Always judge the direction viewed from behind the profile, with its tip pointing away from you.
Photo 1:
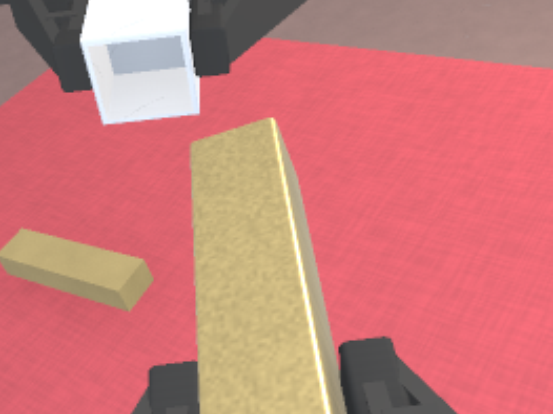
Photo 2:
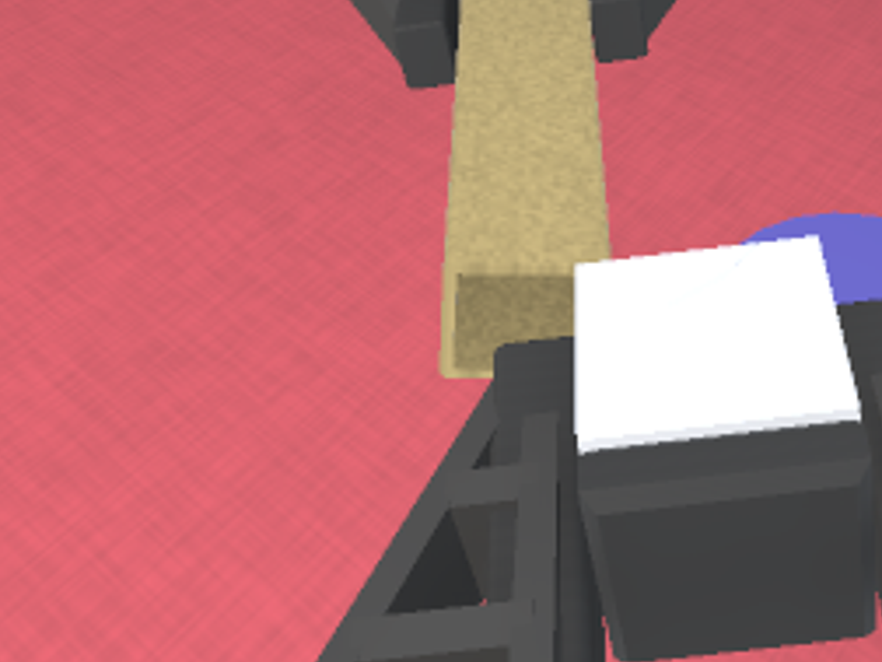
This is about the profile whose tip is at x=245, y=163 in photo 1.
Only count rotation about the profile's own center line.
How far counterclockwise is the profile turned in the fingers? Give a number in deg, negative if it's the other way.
+12.7
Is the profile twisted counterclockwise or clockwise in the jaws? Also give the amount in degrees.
counterclockwise, 12.7°
